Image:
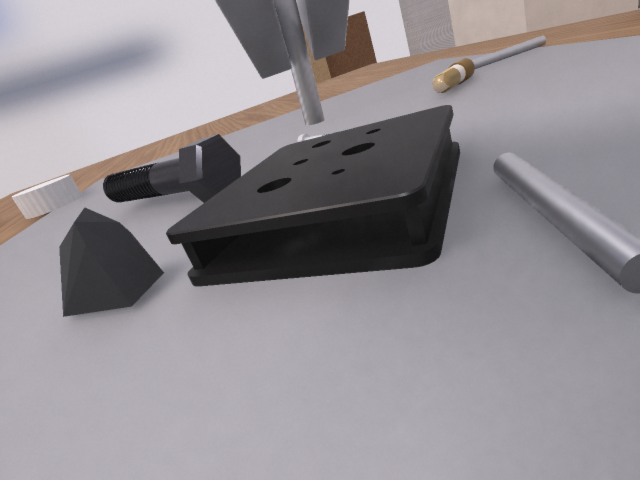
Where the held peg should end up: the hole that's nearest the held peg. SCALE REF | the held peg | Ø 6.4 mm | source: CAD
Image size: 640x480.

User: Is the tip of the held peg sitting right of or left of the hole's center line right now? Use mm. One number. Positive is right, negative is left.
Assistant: 0
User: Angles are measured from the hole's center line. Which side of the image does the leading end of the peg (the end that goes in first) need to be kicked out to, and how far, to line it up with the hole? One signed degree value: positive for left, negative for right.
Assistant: -3.6°
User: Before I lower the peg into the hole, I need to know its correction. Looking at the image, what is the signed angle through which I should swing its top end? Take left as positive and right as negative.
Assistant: 3.6°
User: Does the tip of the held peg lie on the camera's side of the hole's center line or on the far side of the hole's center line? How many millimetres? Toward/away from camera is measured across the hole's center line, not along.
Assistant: 2 mm to the camera's side
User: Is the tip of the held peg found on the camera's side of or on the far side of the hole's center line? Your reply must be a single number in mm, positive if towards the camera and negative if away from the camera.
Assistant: +2
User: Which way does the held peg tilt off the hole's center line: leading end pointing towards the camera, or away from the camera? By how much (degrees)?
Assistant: 1.6° away
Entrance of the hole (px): (321, 144)
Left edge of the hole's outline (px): (311, 147)
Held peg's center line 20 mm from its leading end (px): (298, 55)
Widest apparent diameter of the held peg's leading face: 20 px
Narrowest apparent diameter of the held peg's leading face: 3 px
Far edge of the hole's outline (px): (320, 142)
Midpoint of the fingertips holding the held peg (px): (293, 35)
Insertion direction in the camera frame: [0.30, 0.87, 0.40]
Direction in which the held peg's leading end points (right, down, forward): [0.24, 0.87, 0.42]
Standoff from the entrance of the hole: 8 mm
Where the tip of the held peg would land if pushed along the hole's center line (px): (322, 145)
